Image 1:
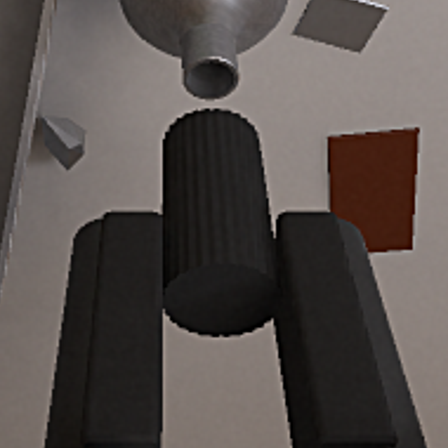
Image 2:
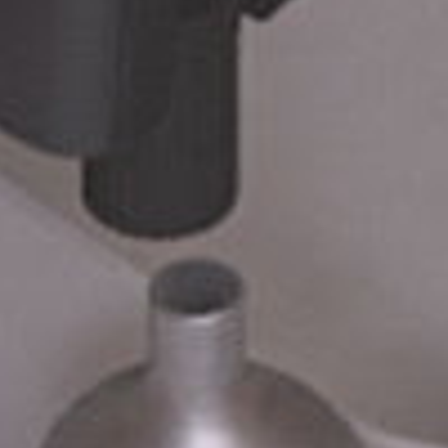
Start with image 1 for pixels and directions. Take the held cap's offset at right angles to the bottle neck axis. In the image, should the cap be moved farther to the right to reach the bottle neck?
Yes
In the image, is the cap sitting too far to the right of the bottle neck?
No
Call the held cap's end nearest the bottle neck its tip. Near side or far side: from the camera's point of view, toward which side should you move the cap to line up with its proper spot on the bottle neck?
Near side
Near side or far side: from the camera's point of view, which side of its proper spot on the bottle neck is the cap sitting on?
Far side
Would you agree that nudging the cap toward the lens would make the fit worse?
No
